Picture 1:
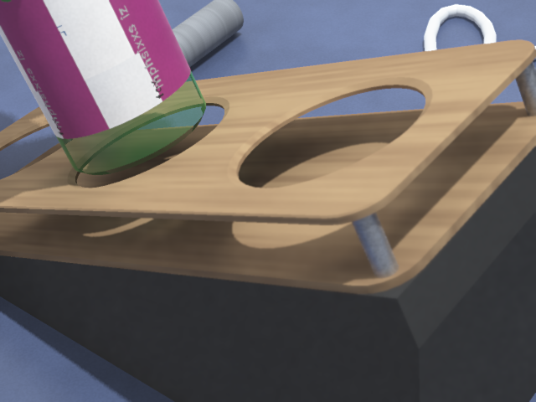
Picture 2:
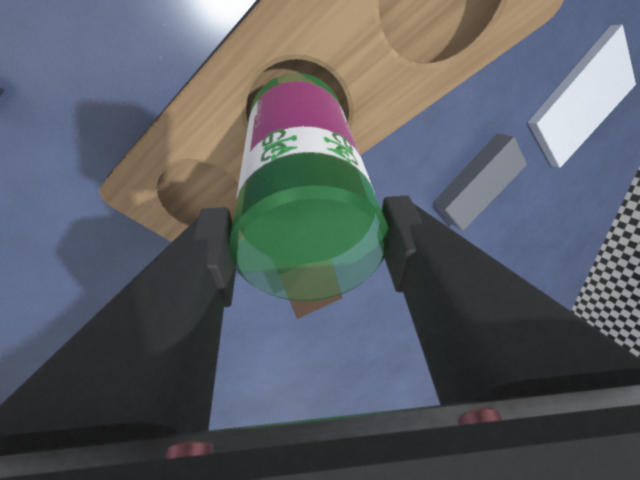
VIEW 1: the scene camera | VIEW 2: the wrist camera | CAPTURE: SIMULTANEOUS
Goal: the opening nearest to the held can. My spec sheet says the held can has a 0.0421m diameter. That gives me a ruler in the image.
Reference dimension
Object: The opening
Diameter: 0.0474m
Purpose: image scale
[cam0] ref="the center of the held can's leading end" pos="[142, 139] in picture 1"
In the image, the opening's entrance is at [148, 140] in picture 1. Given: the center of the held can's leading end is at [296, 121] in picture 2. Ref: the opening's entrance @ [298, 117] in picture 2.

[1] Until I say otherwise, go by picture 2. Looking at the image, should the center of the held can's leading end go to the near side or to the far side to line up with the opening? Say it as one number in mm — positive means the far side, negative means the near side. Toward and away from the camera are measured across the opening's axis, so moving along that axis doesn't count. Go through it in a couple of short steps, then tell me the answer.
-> Picture 2: leading end at [296, 121], opening at [298, 117]
Picture 1: leading end at [142, 139], opening at [148, 140]
Let g be the gap along the axis, d the offset away from picture 2's camera, and s the offset to the right in picture 2
s ≈ -0.6 mm
In picture 2 it looks 1.7 mm out along the axis: 0.39 g + 0.92 d = 1.7
In picture 1 it looks 1.1 mm out along the axis: 0.96 g + 0.04 d - 0.27 s = 1.1
Solving: g = 0.9 mm, d = 1.5 mm
Answer: -1.5
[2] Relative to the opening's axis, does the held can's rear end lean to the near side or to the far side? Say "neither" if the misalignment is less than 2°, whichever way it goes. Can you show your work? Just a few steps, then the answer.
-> If it were straight, the held can would be seen about 23° from end-on
It's seen about 23° from end-on
Its rear end leans 23 - 23 = 0°
Answer: neither
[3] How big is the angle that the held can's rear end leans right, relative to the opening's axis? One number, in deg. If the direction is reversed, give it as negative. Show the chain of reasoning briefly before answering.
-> Leading end at [296, 121]
50 mm back along its center line: [303, 181]
If it were straight, that would be at [297, 182]
The difference has a component of 5.5 px right
At about 2.88 px/mm, that's 5.5 / 2.88 = 1.9 mm
Its rear end leans asin(1.9 / 50) = 2° that way, so its leading end points left
Answer: 2
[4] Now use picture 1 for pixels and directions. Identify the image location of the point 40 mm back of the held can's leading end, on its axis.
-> [78, 12]
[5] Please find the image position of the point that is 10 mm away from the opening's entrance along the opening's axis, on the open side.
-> [132, 110]
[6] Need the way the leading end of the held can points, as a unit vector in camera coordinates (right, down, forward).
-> [0.38, 0.83, 0.41]
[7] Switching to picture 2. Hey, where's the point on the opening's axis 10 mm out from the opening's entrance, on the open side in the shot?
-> [298, 127]
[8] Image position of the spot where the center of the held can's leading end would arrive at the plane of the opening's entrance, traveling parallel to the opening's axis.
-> [296, 120]
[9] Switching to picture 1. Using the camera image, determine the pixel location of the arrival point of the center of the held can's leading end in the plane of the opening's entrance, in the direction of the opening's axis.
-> [143, 142]
